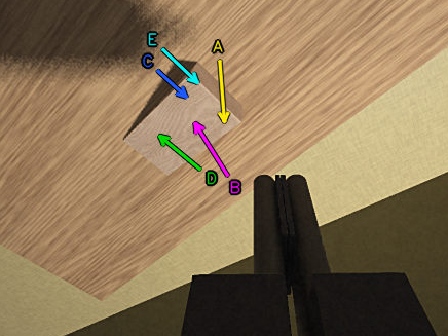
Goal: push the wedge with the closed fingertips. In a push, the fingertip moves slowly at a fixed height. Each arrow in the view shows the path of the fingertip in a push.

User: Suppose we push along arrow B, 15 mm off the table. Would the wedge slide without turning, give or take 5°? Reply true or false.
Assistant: true
